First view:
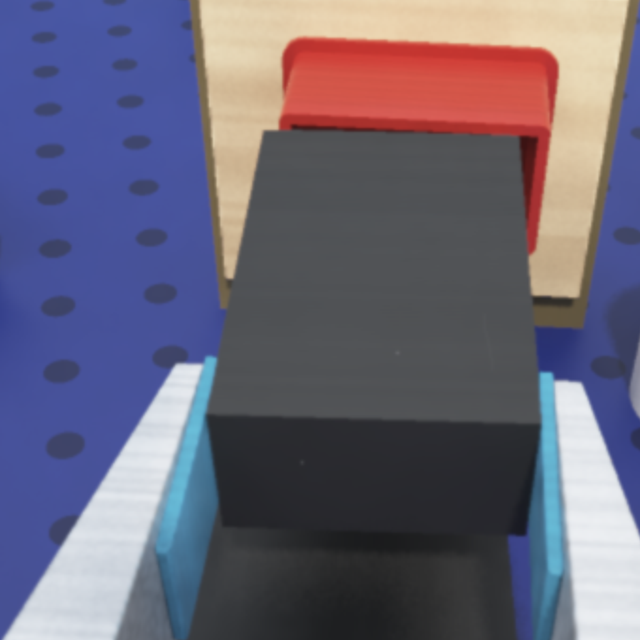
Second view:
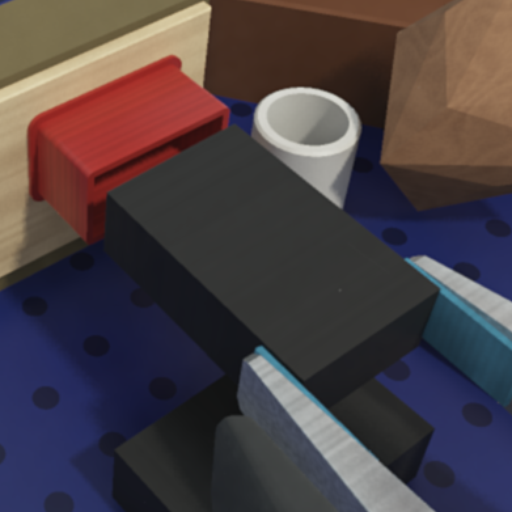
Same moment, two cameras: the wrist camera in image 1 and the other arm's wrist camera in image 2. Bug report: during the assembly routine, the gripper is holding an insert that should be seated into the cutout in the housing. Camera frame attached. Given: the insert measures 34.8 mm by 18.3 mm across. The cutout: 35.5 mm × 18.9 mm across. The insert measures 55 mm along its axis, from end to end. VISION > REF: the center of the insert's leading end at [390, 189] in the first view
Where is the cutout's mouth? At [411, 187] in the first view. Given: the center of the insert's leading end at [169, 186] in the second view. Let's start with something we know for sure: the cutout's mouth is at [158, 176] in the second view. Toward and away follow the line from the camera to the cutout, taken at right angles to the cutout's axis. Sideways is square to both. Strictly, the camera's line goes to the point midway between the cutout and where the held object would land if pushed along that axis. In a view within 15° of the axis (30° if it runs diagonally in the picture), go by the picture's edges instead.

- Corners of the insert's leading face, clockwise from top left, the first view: [263, 129], [518, 135], [508, 244], [271, 238]
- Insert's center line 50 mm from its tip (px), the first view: [375, 444]
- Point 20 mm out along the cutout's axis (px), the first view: [404, 267]
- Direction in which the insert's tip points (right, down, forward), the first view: [0.04, -0.72, 0.70]
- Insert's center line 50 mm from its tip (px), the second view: [344, 344]
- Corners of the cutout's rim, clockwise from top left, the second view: [94, 177], [223, 114], [216, 175], [92, 238]
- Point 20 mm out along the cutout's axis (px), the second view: [217, 230]
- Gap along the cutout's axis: 7.0 mm
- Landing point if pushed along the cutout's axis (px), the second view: [148, 168]
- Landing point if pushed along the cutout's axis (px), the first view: [393, 163]
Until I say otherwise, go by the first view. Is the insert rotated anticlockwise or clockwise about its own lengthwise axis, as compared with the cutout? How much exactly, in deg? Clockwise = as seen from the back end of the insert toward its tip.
Anticlockwise, 0.7°
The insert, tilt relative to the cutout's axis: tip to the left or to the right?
Left
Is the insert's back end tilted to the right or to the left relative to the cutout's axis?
Right
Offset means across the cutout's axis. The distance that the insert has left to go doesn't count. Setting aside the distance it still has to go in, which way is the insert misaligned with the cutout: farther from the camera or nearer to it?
Nearer
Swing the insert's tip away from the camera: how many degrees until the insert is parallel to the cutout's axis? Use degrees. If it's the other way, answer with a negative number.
1.8
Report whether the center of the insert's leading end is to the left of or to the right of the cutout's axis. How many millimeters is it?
Left, 3.1 mm
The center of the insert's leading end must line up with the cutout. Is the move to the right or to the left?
Right
